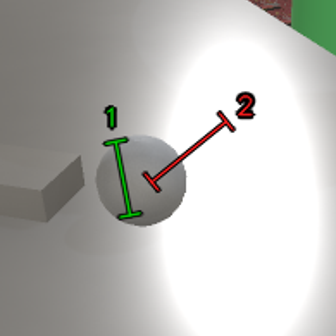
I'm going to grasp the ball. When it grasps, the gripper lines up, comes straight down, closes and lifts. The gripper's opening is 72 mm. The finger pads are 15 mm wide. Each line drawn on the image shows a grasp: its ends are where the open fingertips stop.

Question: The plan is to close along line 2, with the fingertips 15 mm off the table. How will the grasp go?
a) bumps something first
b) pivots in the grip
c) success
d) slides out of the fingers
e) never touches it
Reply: a
